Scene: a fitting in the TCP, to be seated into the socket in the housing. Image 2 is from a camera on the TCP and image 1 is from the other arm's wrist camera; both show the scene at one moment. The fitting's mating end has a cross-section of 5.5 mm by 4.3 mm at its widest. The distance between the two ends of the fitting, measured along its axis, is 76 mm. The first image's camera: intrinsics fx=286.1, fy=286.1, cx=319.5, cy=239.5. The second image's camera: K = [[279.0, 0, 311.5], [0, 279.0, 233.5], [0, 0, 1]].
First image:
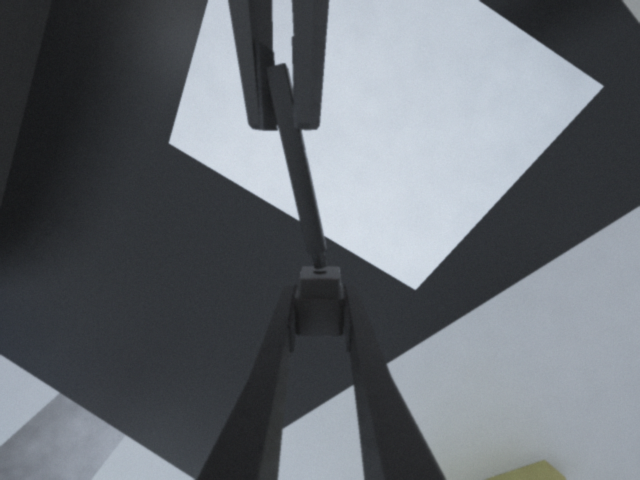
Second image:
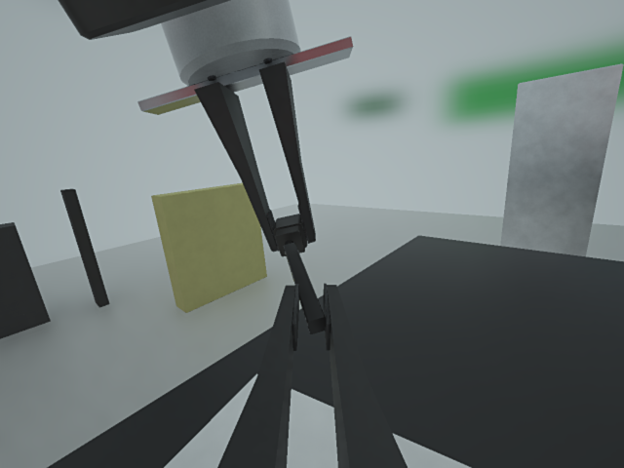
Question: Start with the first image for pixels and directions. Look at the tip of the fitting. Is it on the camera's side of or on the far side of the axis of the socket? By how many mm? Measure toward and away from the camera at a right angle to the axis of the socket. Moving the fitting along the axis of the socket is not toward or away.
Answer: 2.2 mm to the camera's side
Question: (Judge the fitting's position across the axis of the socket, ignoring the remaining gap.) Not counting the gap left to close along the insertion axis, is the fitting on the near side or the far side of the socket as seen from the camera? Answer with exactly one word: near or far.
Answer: near
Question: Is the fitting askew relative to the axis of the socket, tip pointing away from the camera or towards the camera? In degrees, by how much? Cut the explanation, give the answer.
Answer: 0°
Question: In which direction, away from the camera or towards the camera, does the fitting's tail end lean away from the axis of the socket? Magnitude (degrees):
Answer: 0°
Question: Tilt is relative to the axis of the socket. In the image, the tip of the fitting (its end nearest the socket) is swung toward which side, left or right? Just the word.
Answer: right
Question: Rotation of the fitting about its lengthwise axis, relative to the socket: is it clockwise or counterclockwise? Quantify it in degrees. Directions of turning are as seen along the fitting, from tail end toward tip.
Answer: Can't tell exactly from this view: probably between 7° clockwise and 25° counterclockwise. A closer look or another angle would help.
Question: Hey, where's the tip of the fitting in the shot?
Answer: (320, 267)
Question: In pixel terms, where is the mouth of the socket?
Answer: (319, 272)
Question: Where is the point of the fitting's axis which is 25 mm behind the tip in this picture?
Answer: (307, 207)
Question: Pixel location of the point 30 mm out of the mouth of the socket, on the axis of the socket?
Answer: (319, 200)
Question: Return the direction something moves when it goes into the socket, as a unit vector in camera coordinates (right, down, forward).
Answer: [0.00, 0.98, 0.21]
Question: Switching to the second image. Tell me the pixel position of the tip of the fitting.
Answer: (288, 243)
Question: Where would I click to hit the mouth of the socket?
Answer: (290, 244)
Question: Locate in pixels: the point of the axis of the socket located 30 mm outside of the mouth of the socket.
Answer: (288, 270)
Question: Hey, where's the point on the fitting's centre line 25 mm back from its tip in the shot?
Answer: (295, 263)
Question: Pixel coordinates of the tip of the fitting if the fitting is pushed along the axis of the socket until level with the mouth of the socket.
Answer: (288, 241)
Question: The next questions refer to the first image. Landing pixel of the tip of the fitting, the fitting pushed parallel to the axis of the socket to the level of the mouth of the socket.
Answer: (320, 273)
